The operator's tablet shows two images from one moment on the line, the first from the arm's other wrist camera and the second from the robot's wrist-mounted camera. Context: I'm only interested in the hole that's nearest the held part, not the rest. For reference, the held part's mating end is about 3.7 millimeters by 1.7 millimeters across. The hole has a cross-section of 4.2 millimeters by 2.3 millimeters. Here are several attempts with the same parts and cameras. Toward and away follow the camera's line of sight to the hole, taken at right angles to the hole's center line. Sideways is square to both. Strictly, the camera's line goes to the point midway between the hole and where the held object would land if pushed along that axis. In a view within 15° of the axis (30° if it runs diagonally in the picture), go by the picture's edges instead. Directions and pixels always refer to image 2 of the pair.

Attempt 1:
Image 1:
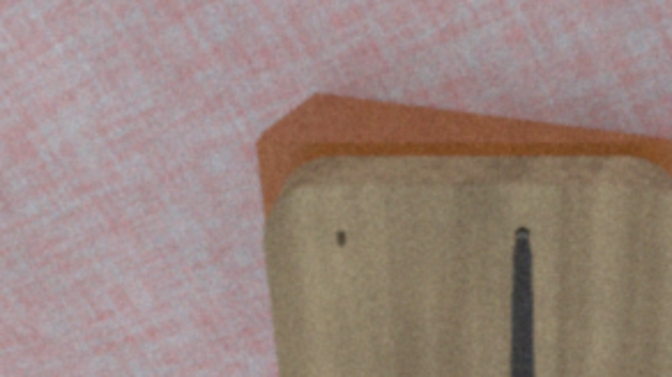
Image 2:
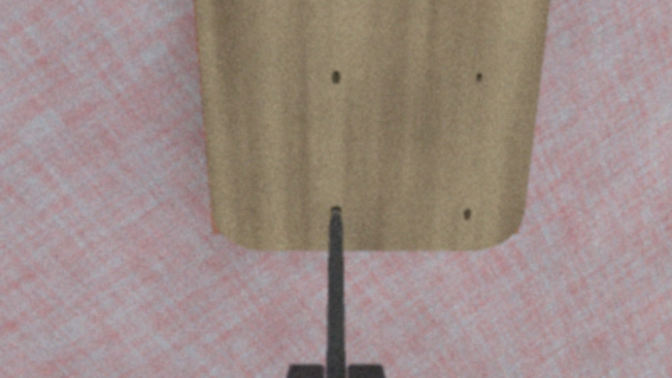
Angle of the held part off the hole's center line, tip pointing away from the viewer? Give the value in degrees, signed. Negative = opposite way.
0
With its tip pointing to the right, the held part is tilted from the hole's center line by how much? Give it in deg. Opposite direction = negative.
0
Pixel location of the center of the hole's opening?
[336, 214]
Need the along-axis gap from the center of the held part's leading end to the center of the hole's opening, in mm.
1.2

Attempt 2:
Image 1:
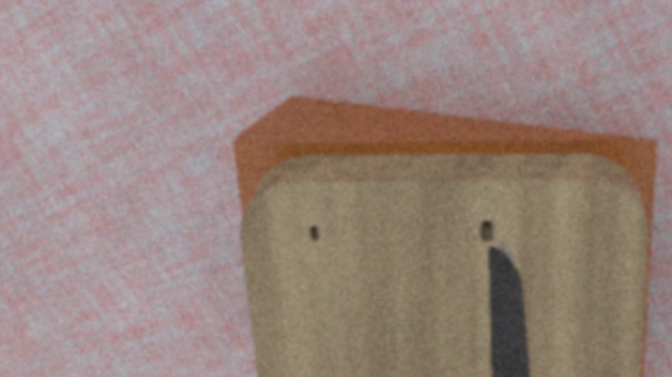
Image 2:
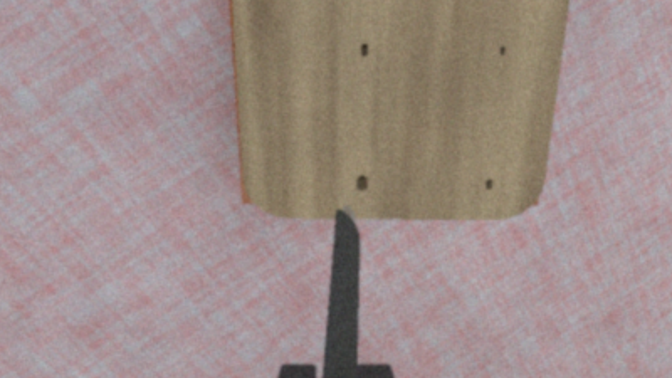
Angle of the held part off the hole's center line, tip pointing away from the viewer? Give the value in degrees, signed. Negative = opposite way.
-1
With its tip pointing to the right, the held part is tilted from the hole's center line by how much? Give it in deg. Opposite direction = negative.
2
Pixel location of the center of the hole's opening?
[362, 183]
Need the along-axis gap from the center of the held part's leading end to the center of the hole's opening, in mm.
8.8

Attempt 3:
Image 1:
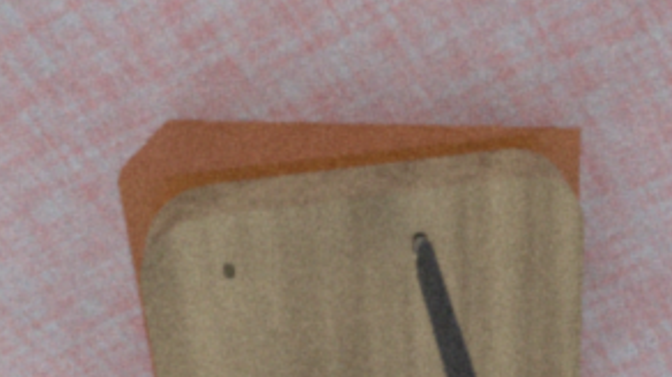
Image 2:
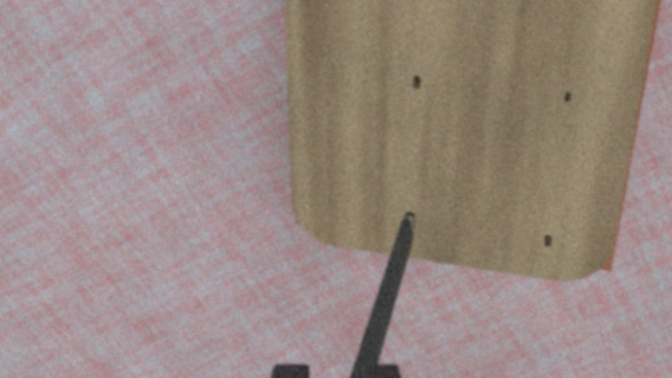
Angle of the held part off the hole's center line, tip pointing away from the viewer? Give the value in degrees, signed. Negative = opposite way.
0
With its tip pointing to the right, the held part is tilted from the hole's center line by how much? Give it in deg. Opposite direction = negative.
0
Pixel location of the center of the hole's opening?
[409, 220]
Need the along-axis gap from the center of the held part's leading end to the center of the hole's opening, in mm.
0.8

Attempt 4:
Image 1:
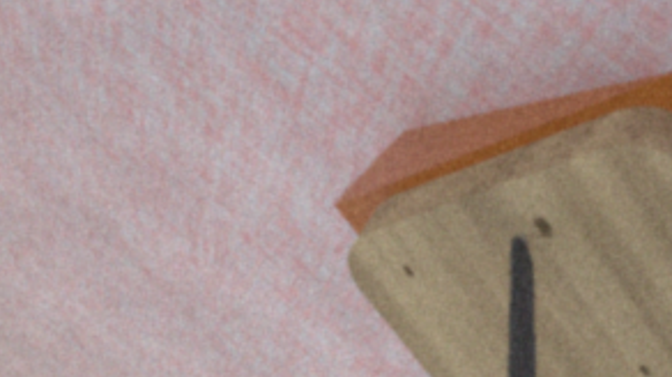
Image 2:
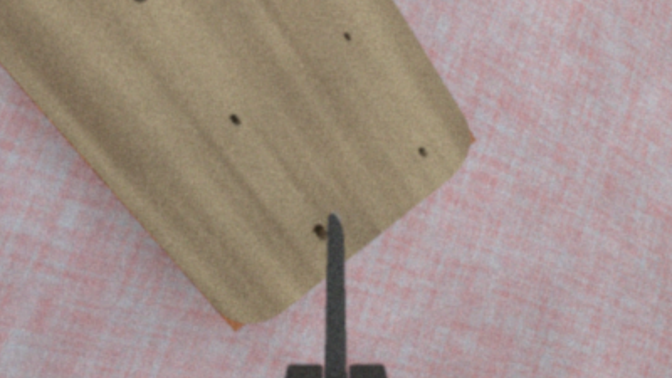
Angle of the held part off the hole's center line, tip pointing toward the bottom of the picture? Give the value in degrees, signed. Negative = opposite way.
-11
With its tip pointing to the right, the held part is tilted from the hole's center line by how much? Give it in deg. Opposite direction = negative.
17
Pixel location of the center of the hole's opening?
[320, 232]
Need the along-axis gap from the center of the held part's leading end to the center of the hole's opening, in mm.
0.5

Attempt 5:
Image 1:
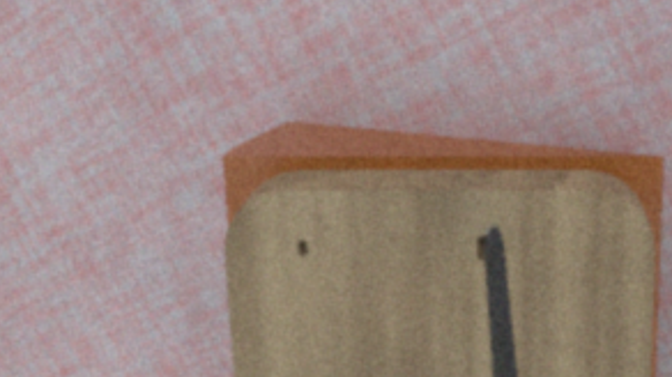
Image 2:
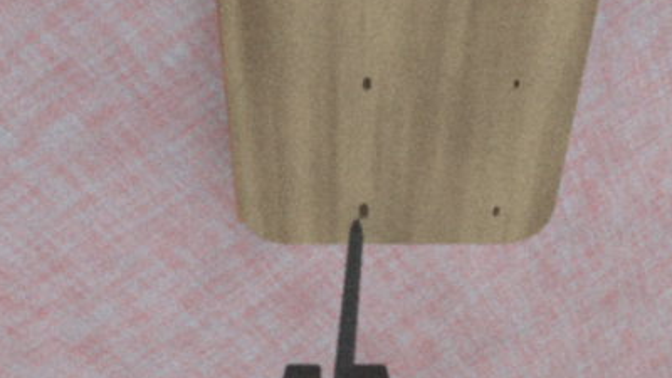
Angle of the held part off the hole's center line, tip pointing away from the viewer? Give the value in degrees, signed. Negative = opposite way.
11
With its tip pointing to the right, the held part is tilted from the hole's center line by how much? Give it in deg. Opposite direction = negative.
4
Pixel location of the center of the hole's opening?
[363, 211]
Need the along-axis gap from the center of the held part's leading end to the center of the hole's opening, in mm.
1.0

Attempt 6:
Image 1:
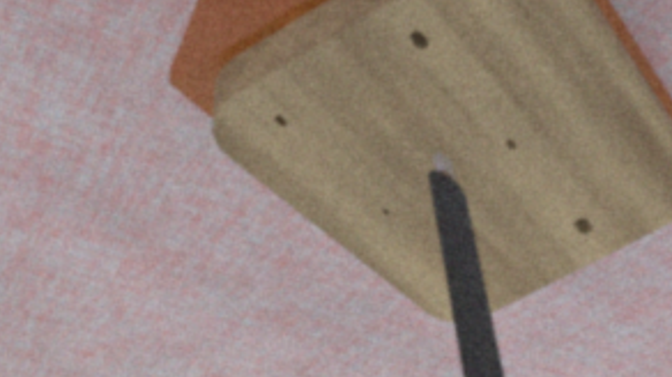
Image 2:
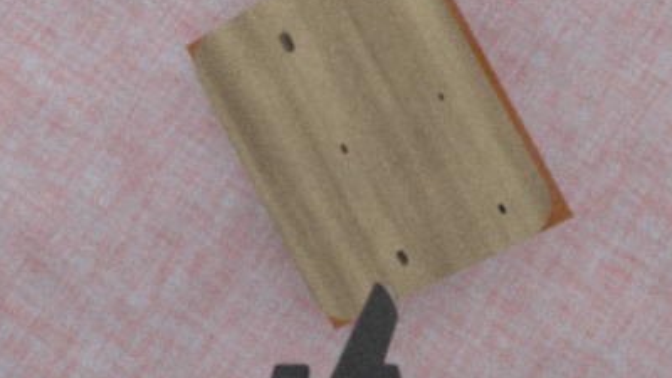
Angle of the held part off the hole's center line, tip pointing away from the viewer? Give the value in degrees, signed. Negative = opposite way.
0
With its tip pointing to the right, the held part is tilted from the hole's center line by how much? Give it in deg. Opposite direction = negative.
0
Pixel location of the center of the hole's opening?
[402, 257]
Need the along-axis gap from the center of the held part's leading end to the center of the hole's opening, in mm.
28.0
